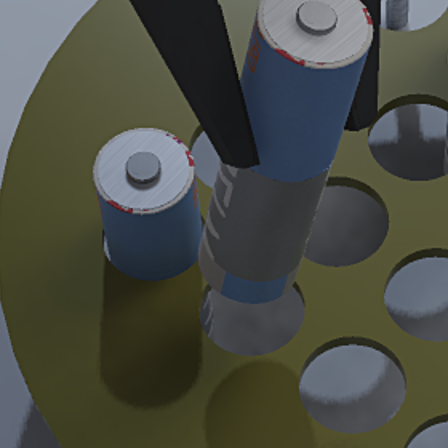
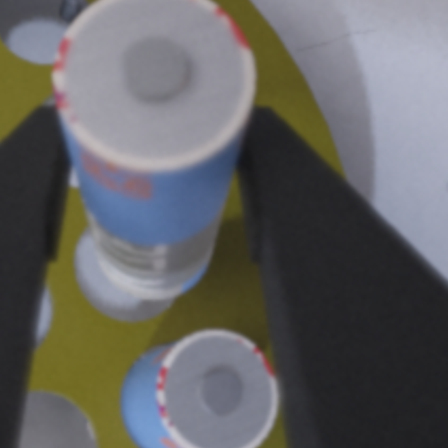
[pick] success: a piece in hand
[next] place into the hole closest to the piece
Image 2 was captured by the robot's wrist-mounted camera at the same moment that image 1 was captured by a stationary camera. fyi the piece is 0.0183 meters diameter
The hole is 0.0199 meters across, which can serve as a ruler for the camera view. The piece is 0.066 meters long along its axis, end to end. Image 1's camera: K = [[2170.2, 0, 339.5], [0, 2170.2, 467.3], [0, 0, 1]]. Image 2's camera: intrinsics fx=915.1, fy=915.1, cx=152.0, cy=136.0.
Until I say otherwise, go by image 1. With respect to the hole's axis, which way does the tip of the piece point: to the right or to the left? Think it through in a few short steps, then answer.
Tip at [247, 262]
50 mm back along its center line: [298, 83]
If it were straight, that would be at [233, 106]
The difference has a component of 66.5 px to the right
At about 6.29 px/mm, that's 66.5 / 6.29 = 10.6 mm
Its tail end leans asin(10.6 / 50) = 12° that way, so its tip points to the left
=> Left
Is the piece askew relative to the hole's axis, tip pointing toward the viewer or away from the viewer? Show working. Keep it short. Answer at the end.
Tip at [247, 262]
50 mm back along its center line: [298, 83]
If it were straight, that would be at [233, 106]
The difference has a component of 21.8 px away from the viewer
At about 5.29 px/mm, that's 21.8 / 5.29 = 4.1 mm
Its tail end leans asin(4.1 / 50) = 5° that way, so its tip points toward the viewer
=> Toward
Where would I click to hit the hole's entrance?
[251, 308]
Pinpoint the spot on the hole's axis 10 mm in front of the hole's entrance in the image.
[249, 282]
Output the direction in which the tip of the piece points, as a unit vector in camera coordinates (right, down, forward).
[-0.20, 0.49, 0.85]
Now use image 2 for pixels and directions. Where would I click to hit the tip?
[153, 242]
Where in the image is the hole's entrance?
[131, 263]
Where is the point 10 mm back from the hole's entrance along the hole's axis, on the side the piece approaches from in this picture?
[143, 251]
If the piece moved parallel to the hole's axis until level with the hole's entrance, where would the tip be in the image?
[131, 263]
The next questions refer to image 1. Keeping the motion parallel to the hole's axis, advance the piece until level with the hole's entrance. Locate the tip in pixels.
[252, 308]
